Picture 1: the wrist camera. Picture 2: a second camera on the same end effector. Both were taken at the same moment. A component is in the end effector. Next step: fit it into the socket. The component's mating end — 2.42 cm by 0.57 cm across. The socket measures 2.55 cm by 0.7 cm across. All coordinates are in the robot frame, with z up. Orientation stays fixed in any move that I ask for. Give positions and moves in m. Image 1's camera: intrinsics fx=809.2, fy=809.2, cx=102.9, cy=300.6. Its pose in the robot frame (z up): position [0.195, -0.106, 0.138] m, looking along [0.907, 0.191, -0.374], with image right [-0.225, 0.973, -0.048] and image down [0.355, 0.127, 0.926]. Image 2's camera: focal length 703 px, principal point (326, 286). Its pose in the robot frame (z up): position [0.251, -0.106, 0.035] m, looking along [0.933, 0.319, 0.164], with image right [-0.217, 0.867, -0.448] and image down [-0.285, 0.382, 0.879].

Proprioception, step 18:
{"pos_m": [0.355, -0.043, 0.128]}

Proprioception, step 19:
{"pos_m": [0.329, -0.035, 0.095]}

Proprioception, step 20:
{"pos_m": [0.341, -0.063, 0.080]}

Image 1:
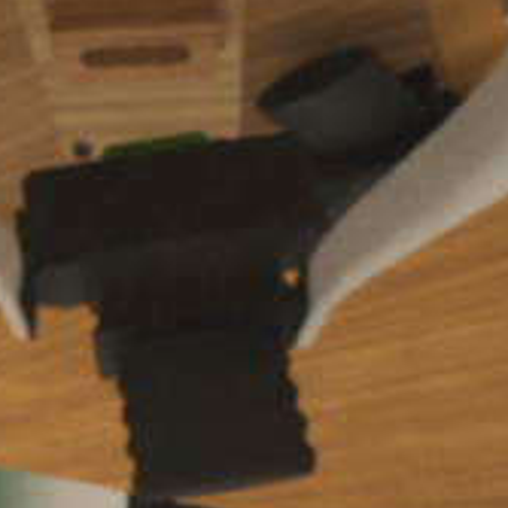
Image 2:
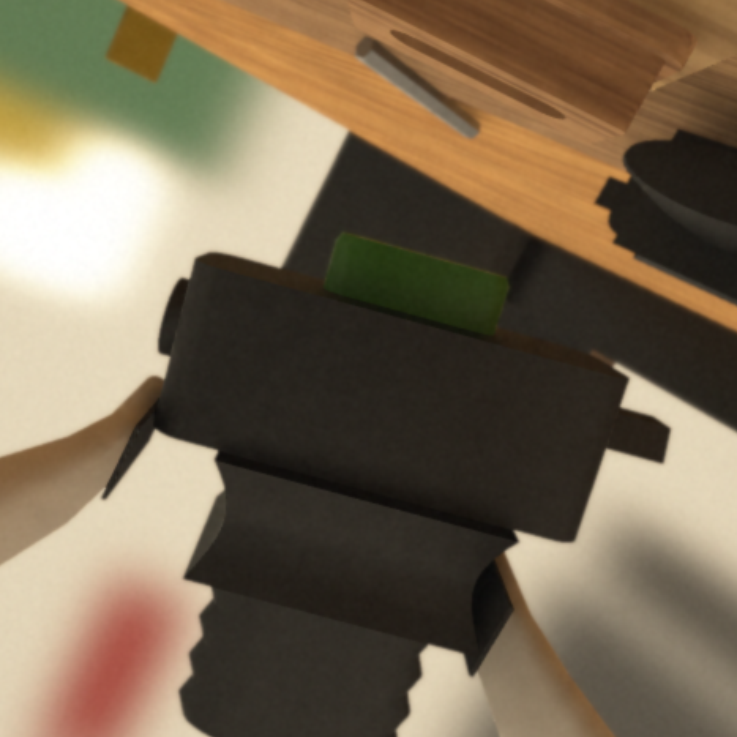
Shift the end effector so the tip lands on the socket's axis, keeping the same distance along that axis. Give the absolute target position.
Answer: [0.343, -0.068, 0.080]
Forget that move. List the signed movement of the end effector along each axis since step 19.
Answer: [0.012, -0.028, -0.015]
